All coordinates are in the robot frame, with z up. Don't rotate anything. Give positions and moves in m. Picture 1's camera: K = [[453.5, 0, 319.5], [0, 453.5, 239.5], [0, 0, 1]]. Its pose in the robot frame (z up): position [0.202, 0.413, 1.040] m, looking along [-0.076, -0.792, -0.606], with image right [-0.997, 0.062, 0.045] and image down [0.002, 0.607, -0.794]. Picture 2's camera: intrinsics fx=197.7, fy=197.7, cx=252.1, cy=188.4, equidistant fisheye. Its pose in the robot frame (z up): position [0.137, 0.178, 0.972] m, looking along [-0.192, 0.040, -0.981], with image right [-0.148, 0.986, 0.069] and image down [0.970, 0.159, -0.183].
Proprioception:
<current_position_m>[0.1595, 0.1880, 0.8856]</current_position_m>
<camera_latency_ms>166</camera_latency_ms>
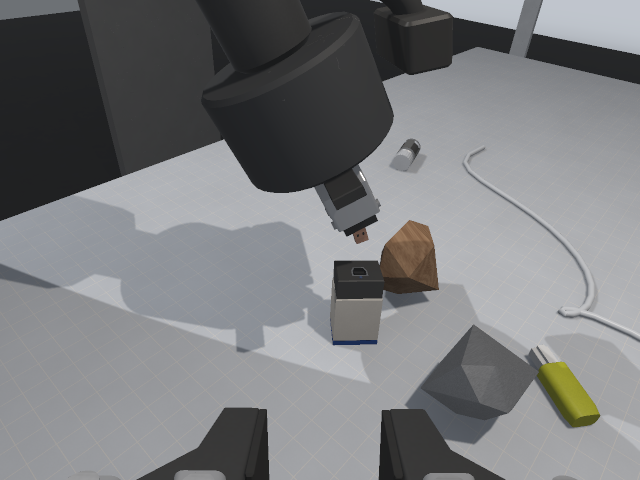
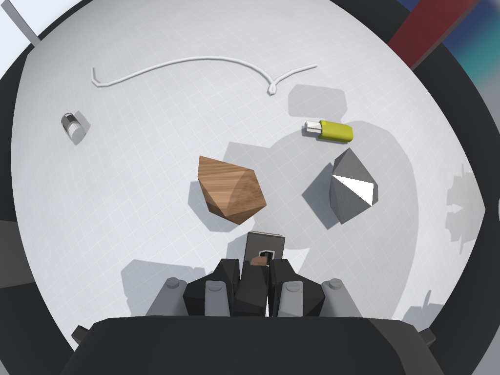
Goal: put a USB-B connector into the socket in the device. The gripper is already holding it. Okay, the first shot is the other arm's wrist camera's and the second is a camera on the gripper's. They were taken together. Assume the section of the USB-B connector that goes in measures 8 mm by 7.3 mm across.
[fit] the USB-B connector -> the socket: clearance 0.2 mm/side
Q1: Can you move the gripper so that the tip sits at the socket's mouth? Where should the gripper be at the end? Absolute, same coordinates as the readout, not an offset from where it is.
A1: [0.1595, 0.1943, 0.8649]
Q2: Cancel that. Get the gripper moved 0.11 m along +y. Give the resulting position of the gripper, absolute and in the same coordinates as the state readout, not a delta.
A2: [0.1595, 0.2980, 0.8856]
